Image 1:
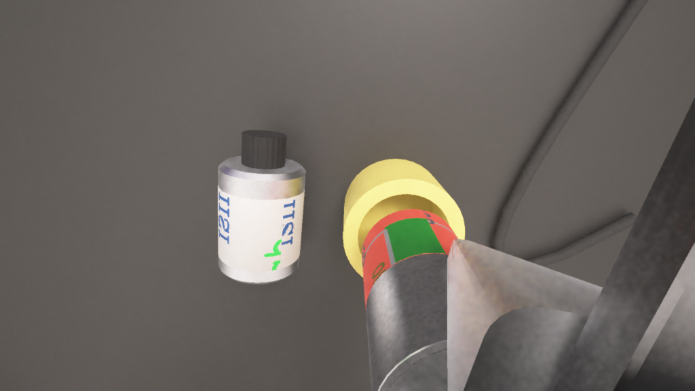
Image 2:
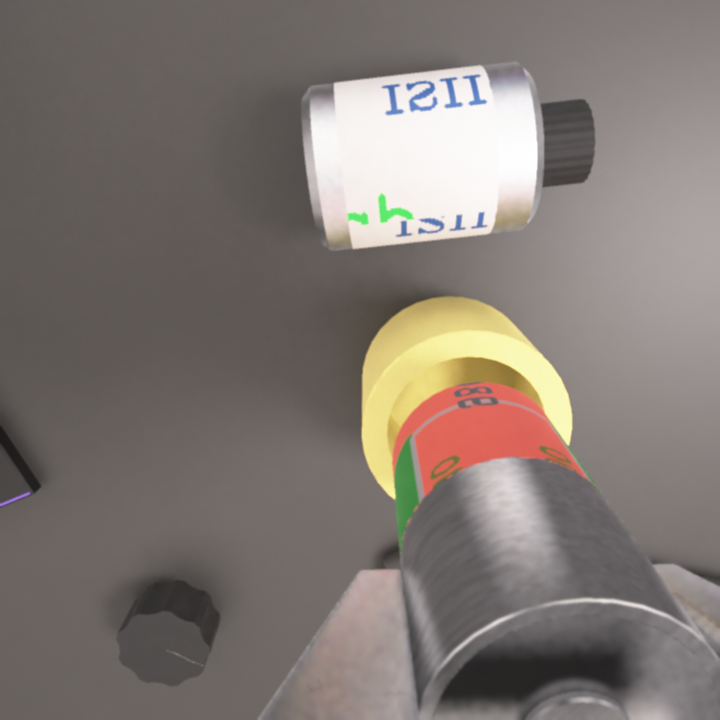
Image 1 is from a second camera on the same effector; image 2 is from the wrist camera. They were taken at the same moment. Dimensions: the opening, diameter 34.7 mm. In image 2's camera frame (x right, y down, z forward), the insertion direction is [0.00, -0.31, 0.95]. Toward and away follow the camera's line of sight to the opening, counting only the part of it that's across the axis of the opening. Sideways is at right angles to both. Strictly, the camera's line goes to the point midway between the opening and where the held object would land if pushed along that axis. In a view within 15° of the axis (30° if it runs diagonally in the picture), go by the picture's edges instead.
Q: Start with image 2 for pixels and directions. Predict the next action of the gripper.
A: It's lined up and straight, so slide it straight in.
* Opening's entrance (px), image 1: (404, 238)
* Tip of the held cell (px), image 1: (409, 253)
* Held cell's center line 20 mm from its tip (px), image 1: (421, 286)
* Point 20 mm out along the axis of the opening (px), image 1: (413, 264)
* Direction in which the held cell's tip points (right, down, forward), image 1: [0.00, -0.31, 0.95]
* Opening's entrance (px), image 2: (466, 432)
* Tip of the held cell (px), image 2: (474, 459)
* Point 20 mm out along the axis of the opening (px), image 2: (483, 477)
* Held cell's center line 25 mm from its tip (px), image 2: (501, 532)
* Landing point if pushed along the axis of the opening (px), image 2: (465, 433)
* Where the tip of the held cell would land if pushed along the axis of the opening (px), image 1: (404, 238)
